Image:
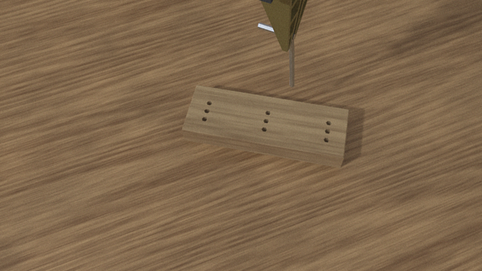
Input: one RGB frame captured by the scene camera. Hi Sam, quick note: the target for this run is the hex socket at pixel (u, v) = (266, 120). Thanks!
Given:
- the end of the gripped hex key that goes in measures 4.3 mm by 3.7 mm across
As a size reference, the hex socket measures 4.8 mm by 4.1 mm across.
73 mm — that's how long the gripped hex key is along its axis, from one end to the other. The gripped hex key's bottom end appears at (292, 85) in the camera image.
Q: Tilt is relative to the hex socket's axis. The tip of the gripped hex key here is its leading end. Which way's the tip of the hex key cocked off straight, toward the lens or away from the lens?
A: Away
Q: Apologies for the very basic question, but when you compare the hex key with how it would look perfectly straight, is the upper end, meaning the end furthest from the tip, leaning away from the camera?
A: No
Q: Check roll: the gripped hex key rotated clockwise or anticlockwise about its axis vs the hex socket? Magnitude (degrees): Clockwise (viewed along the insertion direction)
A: Can't tell exactly from this view: somewhere between 33° clockwise and 23° anticlockwise. I'd look again from closer, or from another side.
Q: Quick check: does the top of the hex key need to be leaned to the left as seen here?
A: No.
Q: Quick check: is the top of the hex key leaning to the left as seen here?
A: Yes.
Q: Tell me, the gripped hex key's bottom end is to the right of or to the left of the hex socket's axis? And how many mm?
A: 19.2 mm right
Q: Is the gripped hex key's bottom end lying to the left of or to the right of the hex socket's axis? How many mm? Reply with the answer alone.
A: 19.2 mm right
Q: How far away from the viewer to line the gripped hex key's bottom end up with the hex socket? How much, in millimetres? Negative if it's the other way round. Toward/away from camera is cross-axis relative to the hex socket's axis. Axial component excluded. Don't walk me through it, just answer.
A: -21.8
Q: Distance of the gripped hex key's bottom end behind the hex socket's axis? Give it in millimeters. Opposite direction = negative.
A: 21.8
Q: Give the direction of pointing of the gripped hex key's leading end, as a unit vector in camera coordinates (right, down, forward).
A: [0.12, 0.38, 0.92]
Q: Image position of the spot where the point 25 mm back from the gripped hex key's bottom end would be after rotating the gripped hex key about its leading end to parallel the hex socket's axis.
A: (294, 66)
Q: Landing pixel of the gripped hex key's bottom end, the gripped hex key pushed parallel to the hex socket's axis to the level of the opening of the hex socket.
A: (289, 102)
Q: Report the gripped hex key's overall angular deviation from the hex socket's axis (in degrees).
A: 10
